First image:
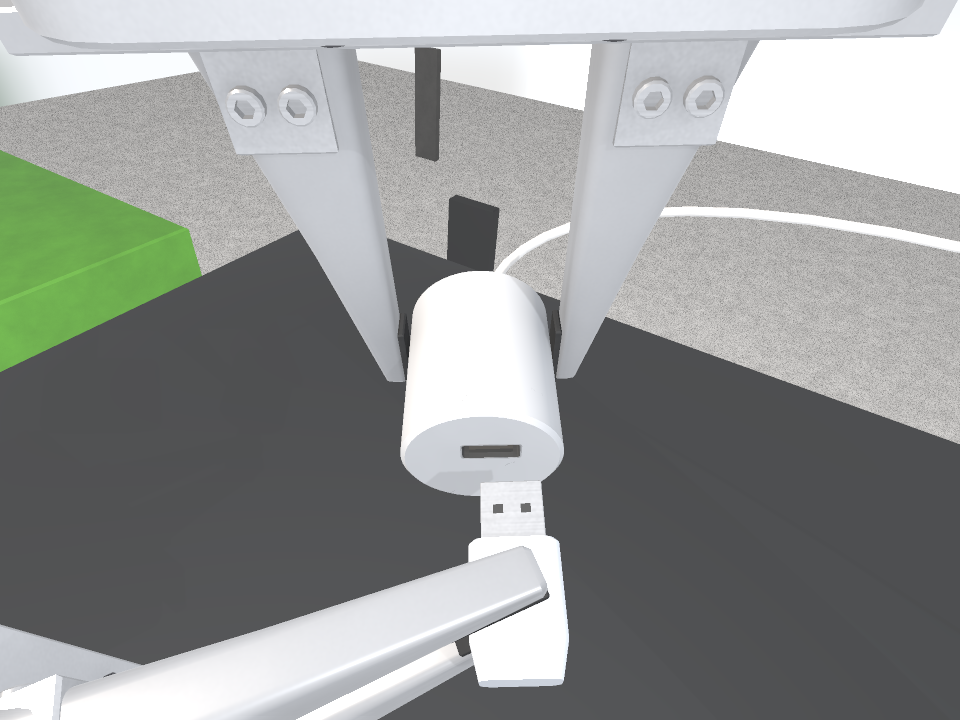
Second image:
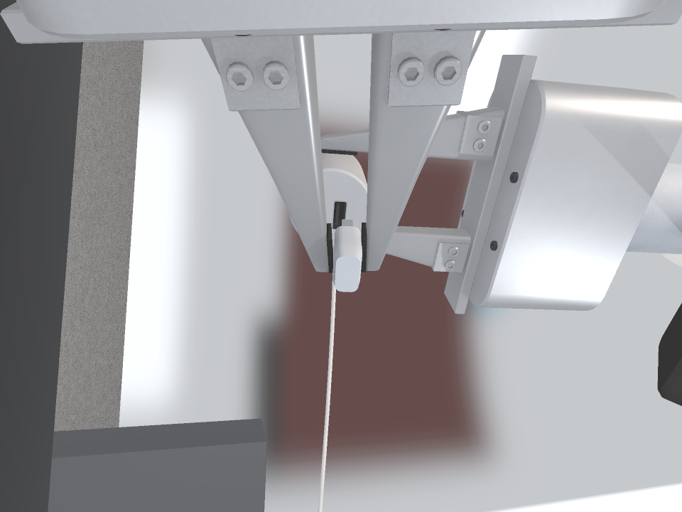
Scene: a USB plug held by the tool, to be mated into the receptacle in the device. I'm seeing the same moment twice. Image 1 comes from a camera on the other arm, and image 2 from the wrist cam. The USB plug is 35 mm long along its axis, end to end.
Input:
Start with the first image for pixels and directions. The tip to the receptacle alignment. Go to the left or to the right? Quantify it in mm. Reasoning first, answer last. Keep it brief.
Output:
Tip at [510, 485], receptacle at [491, 451]
Gap along the axis ≈ 9.7 mm
Pushed straight in, it lands at [508, 443]
Its miss has a component of 17.3 px to the right
Scale that way ≈ 4.69 px/mm
Offset = 17.3 / 4.69 = 3.7 mm
Answer: left, 3.7 mm
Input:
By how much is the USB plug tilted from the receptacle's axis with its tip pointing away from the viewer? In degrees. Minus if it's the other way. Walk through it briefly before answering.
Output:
Tip at [510, 485]
30 mm back along its center line: [519, 652]
If it were straight, that would be at [519, 650]
The difference has a component of 1.8 px away from the viewer
At about 1.46 px/mm, that's 1.8 / 1.46 = 1.2 mm
Its rear end leans asin(1.2 / 30) = 2° that way, so its tip points toward the viewer
Answer: -2
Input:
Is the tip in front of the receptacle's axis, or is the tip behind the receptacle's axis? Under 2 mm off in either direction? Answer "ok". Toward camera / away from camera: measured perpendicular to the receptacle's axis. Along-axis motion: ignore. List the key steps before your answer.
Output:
The first image: tip at [510, 485], receptacle at [491, 451]
The second image: tip at [346, 232], receptacle at [339, 215]
Let g be the gap along the axis, d the offset away from the first image's camera, and s the offset to the right in the first image
s ≈ 3.7 mm
In the first image it looks 6.8 mm out along the axis: 0.86 g + 0.52 d - 0.01 s = 6.8
In the second image it looks 2.3 mm across the axis (right is positive): -0.99 d - 0.13 s = 2.3
Solving: g = 9.6 mm, d = -2.8 mm
Answer: in front
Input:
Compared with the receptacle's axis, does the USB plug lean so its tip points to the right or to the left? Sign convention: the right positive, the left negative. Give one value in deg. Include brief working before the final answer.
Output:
Tip at [510, 485]
30 mm back along its center line: [519, 652]
If it were straight, that would be at [519, 650]
The difference has a component of 0.4 px to the left
At about 6.03 px/mm, that's 0.4 / 6.03 = 0.1 mm
Its rear end leans asin(0.1 / 30) = 0° that way
Answer: 0
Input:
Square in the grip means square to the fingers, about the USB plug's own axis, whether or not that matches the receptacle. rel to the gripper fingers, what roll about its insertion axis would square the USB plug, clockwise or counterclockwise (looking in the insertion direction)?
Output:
counterclockwise
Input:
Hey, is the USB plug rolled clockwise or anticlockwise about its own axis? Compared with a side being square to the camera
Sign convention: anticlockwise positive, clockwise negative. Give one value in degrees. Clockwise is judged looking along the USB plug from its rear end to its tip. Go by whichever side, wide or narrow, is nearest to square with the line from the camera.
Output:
-1
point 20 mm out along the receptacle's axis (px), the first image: [494, 541]
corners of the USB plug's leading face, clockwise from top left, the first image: [479, 481], [541, 479], [540, 489], [481, 491]
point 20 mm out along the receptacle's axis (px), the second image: [341, 234]
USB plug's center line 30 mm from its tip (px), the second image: [347, 268]
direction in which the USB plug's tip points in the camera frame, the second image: [0.00, -0.47, 0.88]
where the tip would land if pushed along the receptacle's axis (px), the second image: [345, 223]
